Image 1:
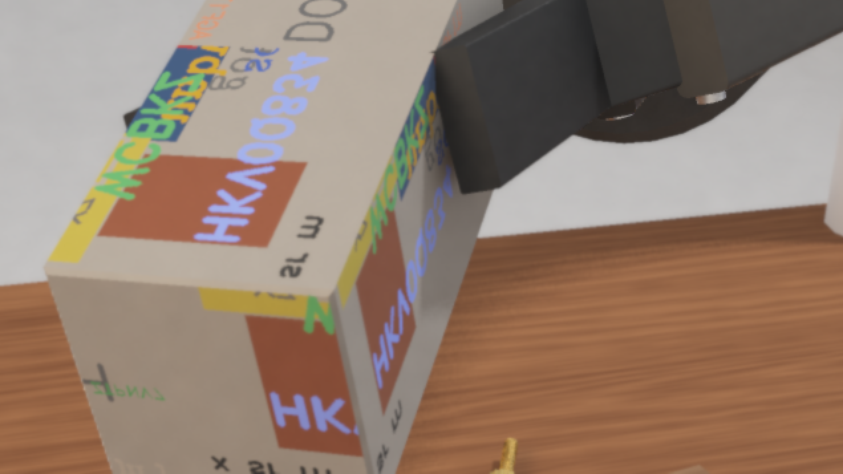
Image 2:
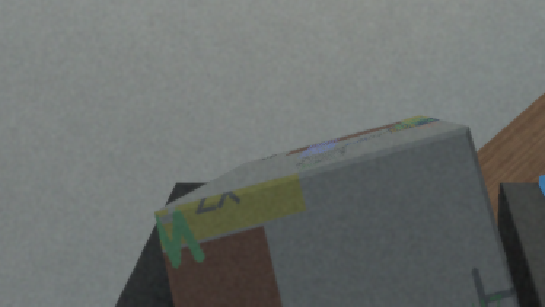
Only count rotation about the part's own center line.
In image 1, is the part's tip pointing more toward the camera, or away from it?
toward

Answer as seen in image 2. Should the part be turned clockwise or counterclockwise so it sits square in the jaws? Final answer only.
clockwise

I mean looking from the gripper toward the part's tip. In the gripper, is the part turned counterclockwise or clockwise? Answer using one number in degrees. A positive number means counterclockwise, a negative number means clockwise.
15
